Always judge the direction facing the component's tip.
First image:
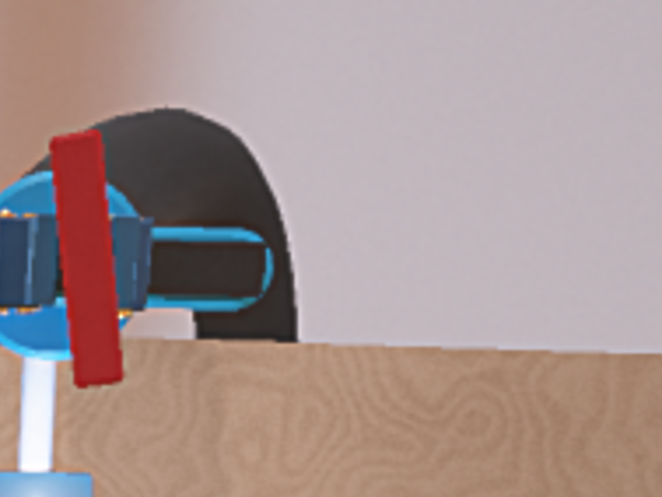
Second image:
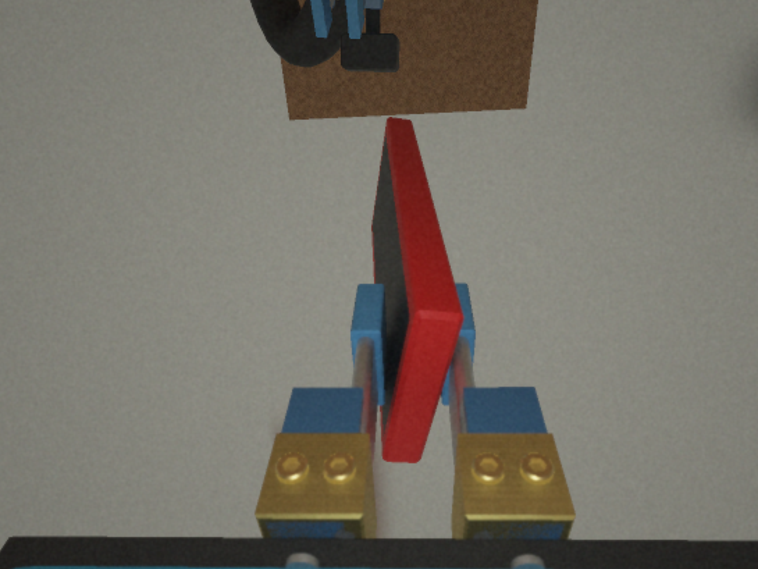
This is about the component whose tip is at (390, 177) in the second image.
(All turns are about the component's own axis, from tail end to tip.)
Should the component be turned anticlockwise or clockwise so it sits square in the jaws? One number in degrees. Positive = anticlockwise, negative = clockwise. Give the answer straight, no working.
-10
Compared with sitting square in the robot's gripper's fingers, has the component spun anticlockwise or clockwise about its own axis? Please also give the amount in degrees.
anticlockwise, 10°
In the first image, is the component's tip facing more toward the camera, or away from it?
toward
